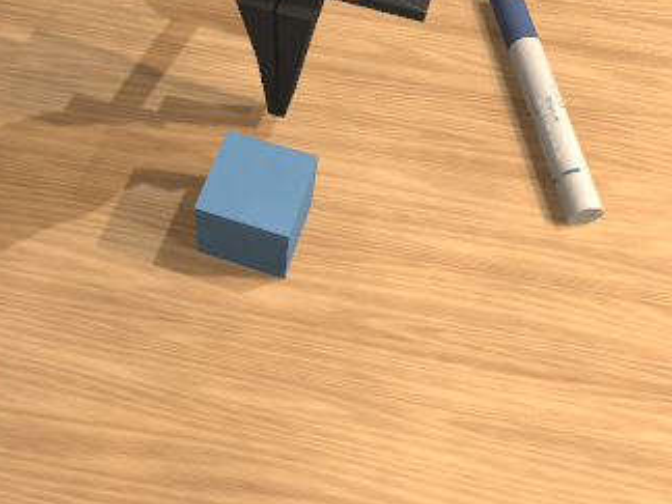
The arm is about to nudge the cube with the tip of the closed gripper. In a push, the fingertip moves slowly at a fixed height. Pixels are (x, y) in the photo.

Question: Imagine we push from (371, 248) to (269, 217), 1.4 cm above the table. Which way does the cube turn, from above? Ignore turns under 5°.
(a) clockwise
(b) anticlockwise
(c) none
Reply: c
